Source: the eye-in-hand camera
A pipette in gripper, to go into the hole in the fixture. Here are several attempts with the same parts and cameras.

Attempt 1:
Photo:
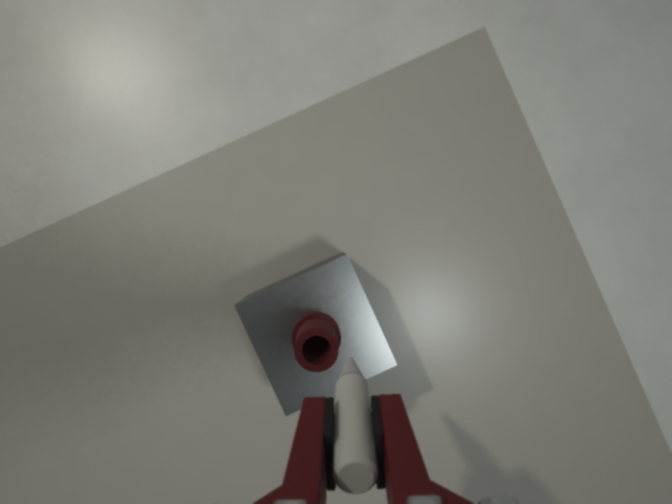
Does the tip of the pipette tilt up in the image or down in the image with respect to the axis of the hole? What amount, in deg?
12 degrees up
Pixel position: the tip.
x=350, y=359
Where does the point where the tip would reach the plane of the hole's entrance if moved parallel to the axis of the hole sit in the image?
x=348, y=351
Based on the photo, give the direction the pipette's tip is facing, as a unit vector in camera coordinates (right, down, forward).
[0.01, -0.23, 0.97]

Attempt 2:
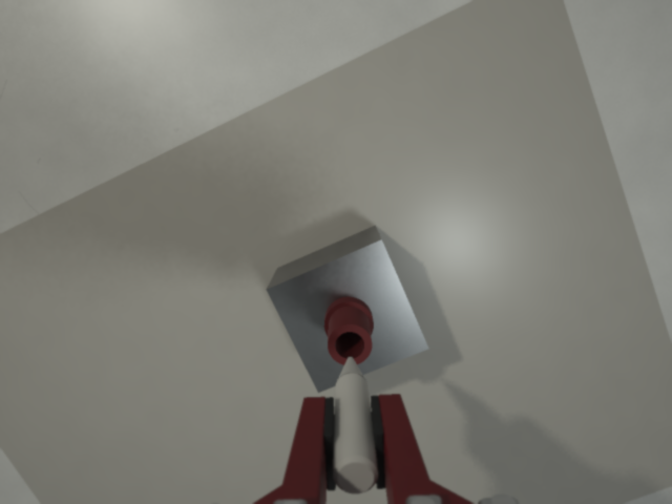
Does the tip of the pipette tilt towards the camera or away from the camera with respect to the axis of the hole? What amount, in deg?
0 degrees
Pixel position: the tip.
x=350, y=359
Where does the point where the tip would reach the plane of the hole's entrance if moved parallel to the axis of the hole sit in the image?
x=349, y=345
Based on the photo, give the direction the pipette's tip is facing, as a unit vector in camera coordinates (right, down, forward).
[0.01, -0.23, 0.97]
